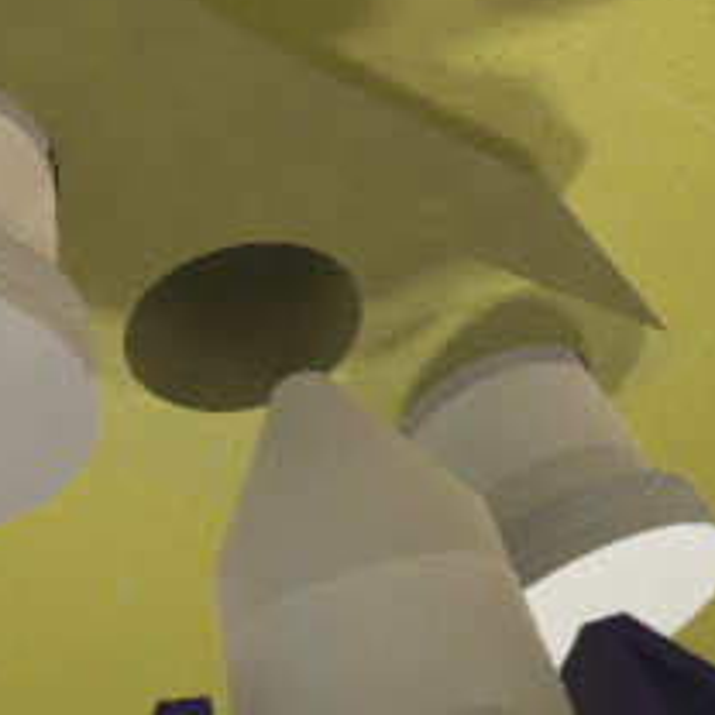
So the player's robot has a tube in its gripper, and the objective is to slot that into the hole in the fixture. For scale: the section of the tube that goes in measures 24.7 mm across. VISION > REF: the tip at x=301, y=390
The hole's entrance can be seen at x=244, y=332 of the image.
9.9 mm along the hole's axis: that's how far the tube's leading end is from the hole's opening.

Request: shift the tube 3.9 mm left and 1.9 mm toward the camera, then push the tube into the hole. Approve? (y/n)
No. Swing the tube's back end 6° toward the camera, pivoting on its tip. Then make that move, and slide it straight in.
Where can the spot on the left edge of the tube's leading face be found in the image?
x=271, y=399
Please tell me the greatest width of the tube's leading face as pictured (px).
62 px
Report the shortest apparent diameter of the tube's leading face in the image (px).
34 px
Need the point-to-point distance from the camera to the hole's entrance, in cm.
13.3 cm
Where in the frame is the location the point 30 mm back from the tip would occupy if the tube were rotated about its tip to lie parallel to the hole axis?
x=371, y=607
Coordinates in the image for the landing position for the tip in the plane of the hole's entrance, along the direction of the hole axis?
x=283, y=333
